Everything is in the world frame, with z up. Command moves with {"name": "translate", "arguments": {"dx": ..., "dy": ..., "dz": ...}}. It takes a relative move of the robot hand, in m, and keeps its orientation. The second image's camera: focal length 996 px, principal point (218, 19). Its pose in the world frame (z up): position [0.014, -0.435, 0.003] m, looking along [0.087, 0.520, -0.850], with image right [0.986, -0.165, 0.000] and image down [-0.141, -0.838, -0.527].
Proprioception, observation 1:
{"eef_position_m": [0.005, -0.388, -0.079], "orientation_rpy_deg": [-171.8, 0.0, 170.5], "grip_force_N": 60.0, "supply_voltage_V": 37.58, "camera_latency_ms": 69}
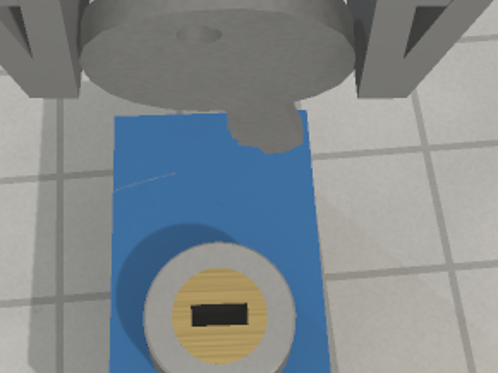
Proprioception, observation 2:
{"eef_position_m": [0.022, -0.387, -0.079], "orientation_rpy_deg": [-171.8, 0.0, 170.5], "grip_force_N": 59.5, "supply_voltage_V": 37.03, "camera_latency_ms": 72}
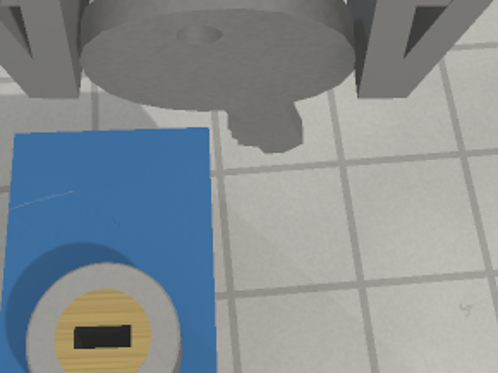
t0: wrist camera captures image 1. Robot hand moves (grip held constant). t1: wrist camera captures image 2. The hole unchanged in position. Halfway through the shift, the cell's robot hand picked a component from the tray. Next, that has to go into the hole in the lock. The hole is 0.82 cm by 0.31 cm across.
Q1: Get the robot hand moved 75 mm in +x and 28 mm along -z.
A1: {"name": "translate", "arguments": {"dx": 0.075, "dy": 0.000, "dz": -0.028}}

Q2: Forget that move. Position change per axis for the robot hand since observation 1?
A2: [0.017, 0.001, 0.000]

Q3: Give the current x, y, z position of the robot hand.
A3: [0.022, -0.387, -0.079]
